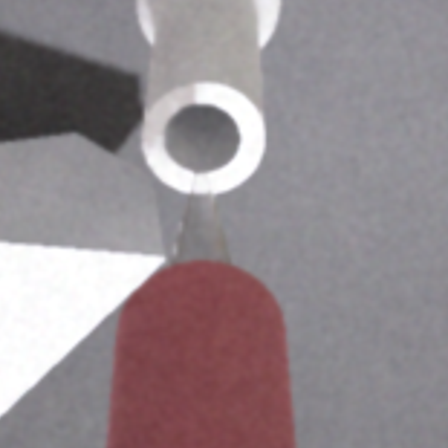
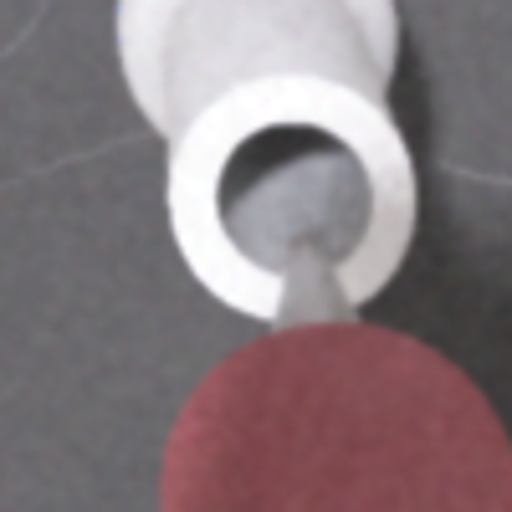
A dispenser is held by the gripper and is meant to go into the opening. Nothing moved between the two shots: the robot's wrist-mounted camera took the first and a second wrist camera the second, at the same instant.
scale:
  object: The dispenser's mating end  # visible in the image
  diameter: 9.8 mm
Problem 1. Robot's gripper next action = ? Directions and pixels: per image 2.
It's lined up and straight, so slide it straight in.
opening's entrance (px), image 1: (202, 138)
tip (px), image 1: (201, 176)
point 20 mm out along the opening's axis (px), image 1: (200, 210)
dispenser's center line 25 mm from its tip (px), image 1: (201, 271)
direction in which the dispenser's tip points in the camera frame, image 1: [-0.08, -0.33, 0.94]
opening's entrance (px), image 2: (293, 199)
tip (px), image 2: (303, 247)
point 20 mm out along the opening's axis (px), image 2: (312, 290)
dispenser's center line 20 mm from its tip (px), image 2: (320, 361)
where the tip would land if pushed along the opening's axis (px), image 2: (293, 199)
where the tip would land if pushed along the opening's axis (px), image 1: (202, 138)

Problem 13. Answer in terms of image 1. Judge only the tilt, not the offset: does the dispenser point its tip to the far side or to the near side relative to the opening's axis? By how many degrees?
1.9° to the far side

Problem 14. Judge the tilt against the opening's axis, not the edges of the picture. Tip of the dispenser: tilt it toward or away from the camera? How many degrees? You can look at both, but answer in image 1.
Toward, 1.9°
